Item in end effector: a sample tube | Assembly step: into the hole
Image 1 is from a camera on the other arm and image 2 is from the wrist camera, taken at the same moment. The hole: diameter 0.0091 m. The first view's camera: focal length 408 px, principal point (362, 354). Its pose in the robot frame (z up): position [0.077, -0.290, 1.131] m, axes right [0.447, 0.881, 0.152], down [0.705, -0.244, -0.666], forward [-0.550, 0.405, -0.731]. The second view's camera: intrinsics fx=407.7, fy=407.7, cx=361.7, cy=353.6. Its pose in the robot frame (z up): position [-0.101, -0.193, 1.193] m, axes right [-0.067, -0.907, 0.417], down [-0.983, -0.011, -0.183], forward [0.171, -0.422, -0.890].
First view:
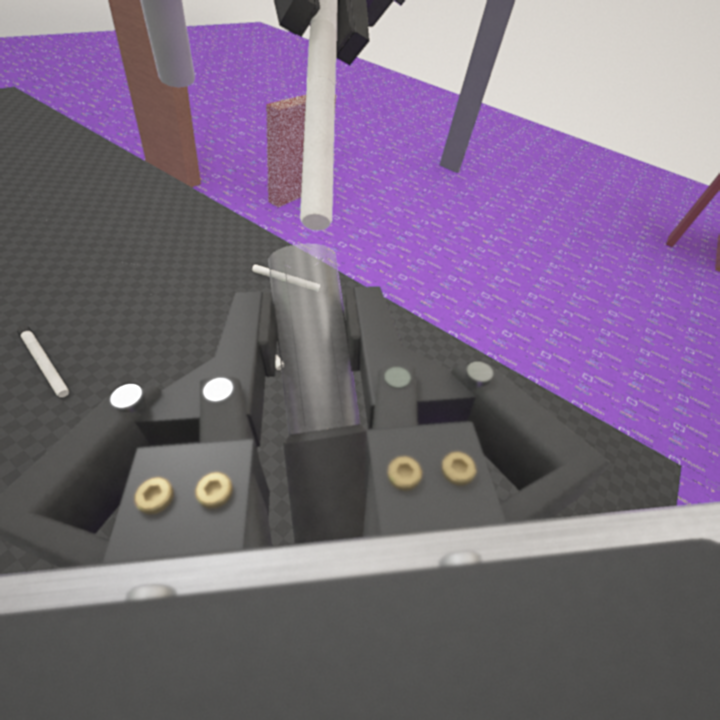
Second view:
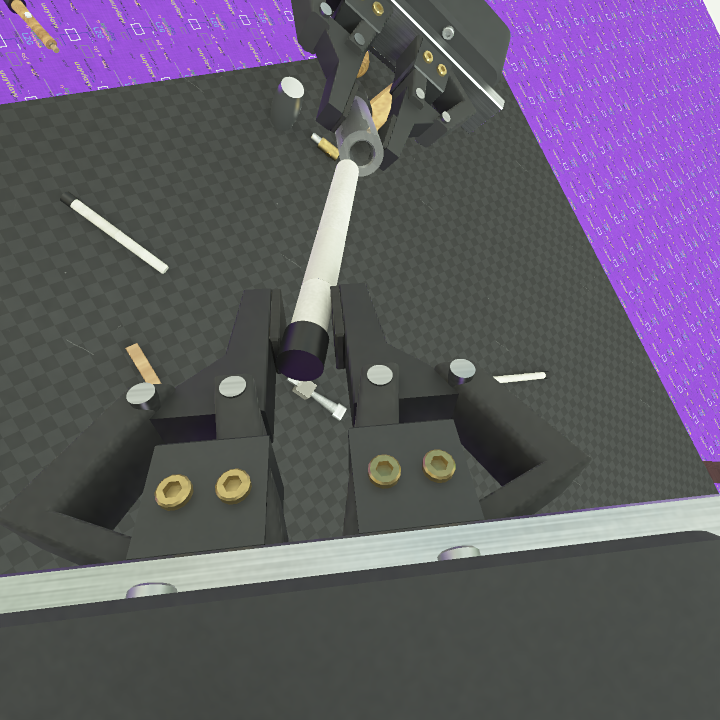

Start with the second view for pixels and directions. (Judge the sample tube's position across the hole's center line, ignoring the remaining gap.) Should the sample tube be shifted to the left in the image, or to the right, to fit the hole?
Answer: It should be shifted to the right.
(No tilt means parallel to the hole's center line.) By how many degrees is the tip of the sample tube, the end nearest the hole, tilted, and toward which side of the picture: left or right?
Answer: 11° to the right
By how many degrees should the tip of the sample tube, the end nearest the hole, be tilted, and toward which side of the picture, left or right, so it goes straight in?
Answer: 11° to the left
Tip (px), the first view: (316, 222)
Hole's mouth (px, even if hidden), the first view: (302, 258)
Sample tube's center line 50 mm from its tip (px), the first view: (321, 77)
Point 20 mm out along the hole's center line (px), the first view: (292, 185)
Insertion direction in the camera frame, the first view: [0.15, 0.98, -0.16]
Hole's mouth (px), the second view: (361, 154)
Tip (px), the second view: (347, 170)
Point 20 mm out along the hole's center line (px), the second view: (368, 177)
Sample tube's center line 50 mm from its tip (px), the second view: (328, 250)
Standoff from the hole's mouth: 11.5 mm
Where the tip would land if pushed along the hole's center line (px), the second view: (344, 156)
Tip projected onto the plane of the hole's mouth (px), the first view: (321, 263)
